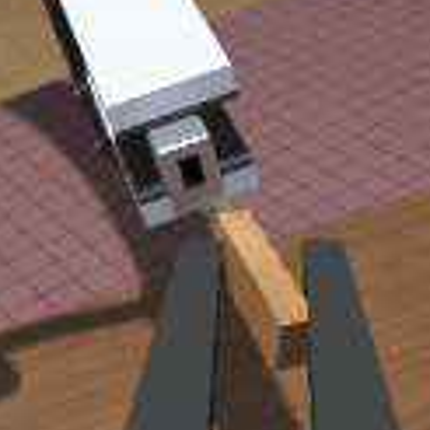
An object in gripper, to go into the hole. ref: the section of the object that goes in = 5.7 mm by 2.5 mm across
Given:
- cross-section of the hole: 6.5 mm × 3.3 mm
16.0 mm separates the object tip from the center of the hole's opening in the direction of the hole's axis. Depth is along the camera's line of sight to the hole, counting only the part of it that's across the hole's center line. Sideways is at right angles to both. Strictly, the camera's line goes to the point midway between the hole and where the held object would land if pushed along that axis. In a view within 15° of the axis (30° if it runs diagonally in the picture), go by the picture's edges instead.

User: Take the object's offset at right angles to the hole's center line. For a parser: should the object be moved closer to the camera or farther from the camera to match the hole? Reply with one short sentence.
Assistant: It should be moved farther from the camera.
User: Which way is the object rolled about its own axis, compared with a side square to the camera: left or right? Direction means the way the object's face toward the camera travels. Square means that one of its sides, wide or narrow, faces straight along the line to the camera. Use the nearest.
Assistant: right
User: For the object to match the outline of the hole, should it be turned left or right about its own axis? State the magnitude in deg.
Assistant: Can't tell exactly from this view: somewhere between 35° left and 4° left. A closer look or another angle would help.
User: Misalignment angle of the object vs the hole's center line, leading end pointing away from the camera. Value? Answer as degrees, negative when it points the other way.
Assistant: -4
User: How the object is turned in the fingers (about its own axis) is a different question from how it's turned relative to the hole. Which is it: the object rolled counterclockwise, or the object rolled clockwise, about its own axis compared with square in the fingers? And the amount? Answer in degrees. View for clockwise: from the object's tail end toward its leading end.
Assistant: Hard to tell from this view: probably between 21° clockwise and 10° counterclockwise. I'd look again from closer, or from another side.
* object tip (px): [215, 211]
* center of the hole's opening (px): [192, 173]
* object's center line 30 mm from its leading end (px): [288, 334]
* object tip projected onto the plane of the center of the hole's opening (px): [190, 162]
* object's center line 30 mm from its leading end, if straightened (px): [277, 328]
